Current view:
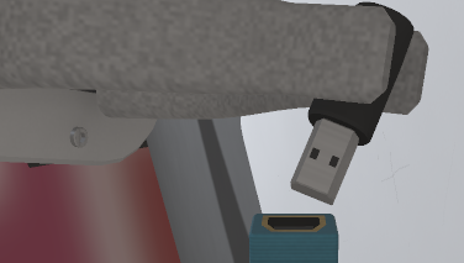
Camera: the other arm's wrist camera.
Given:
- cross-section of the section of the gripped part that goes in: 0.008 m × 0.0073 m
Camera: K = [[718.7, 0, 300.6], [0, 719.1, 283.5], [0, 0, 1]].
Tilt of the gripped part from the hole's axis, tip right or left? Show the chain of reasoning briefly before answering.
Tip at (311, 193)
10 mm back along its center line: (333, 140)
If it were straight, that would be at (311, 134)
The difference has a component of 22.5 px right
At about 5.89 px/mm, that's 22.5 / 5.89 = 3.8 mm
Its tail end leans asin(3.8 / 10) = 22° that way, so its tip points left
Final answer: Left

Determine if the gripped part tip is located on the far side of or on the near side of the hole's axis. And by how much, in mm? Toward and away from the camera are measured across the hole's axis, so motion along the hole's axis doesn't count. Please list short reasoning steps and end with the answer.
Tip at (311, 193), hole at (293, 223)
Gap along the axis ≈ 2.8 mm
Pushed straight in, it lands at (311, 209)
Its miss has a component of 14.0 px to the far side
Scale that way ≈ 1.52 px/mm
Offset = 14.0 / 1.52 = 9.2 mm
Final answer: Far side, 9.2 mm

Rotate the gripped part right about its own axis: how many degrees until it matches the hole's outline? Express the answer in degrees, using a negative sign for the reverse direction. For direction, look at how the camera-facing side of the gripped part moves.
+7

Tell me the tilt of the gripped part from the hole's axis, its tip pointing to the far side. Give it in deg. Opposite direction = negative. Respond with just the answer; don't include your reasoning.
-25

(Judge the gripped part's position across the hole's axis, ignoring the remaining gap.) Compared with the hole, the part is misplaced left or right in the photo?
Right

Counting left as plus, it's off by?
-2.9 mm
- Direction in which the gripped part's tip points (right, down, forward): [-0.39, 0.92, -0.07]
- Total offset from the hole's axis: 9.7 mm
